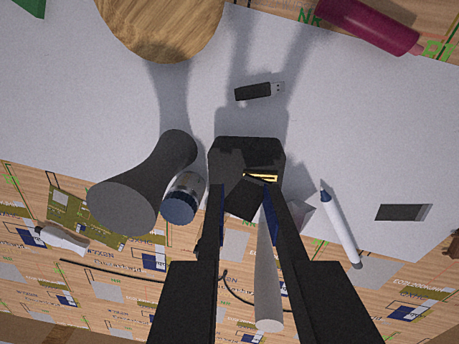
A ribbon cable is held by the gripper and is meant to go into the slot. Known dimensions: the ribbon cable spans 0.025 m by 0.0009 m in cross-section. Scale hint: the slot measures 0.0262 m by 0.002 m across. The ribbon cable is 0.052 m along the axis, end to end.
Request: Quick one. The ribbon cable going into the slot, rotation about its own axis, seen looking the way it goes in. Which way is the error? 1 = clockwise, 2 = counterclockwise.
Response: 1

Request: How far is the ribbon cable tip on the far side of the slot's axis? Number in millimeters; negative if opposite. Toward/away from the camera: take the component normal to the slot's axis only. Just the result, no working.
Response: -2

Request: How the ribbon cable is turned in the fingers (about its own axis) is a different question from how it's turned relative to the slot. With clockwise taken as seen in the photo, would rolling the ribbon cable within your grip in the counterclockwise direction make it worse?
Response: No

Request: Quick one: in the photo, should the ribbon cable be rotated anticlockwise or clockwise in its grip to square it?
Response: It should be rotated anticlockwise in its grip.

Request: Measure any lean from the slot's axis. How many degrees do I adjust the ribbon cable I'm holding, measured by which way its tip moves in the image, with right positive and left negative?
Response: -20.2°

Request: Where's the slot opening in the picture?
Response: (259, 177)

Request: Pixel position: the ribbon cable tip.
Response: (258, 177)

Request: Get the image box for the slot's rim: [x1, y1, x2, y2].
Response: [245, 175, 274, 179]

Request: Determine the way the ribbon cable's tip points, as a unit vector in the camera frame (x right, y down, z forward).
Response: [0.45, -0.45, 0.77]

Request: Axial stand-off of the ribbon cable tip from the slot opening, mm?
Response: 4 mm

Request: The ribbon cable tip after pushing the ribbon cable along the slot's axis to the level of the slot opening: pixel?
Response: (258, 175)

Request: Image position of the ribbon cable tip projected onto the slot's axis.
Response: (260, 180)

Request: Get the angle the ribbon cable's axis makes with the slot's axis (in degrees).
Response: 20.3°
